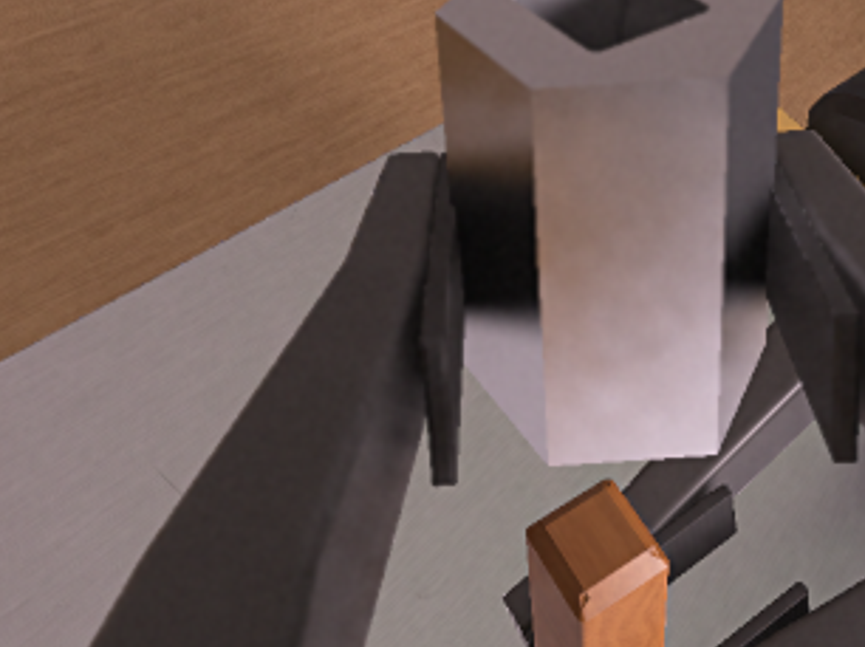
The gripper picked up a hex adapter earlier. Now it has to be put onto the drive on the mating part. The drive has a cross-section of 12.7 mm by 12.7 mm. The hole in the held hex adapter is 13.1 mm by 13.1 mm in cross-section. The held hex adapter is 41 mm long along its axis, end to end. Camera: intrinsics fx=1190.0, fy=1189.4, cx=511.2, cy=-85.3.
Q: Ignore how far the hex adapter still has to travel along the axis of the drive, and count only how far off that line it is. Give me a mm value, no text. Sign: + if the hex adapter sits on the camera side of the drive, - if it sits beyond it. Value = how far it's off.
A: -2.4

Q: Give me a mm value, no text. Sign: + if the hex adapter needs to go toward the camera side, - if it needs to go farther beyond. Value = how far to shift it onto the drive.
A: 2.4

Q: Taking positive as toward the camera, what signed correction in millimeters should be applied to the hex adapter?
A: +2.4 mm

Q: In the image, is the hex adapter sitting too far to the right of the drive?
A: Yes

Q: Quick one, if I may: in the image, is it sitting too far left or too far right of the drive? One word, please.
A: right

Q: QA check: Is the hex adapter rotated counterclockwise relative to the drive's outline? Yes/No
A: Yes

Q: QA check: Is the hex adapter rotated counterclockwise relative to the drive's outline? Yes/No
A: Yes

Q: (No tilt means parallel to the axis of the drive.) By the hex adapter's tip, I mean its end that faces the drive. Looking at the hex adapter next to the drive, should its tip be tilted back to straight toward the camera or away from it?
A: Its tip should be tilted back away from the camera.

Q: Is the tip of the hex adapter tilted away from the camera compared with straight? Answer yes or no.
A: no

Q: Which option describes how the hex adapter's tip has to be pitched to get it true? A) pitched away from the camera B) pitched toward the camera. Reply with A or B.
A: A
